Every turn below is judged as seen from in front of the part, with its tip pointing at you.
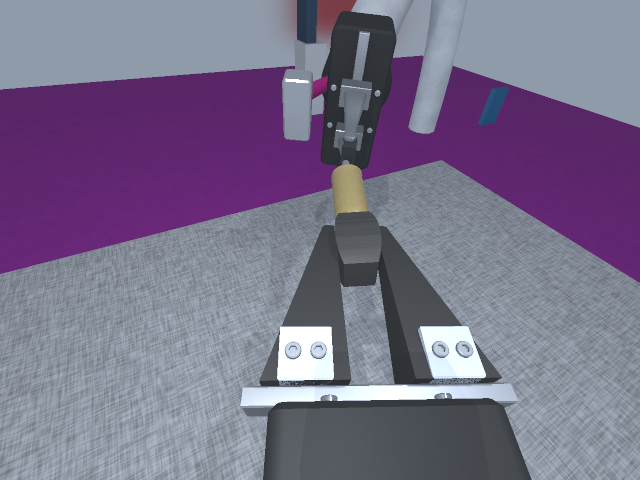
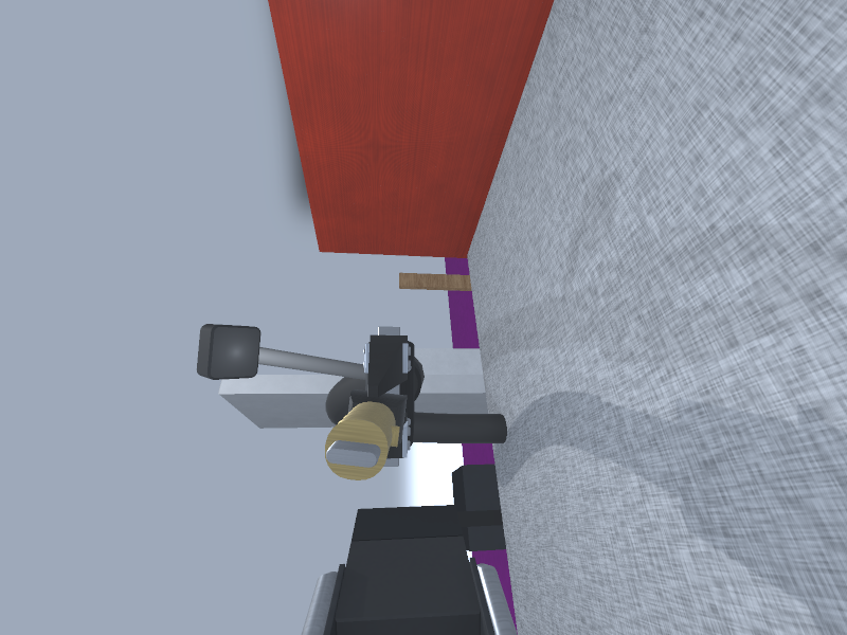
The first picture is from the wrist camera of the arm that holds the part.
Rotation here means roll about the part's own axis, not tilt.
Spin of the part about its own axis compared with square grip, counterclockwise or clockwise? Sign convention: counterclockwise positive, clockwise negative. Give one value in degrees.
-7
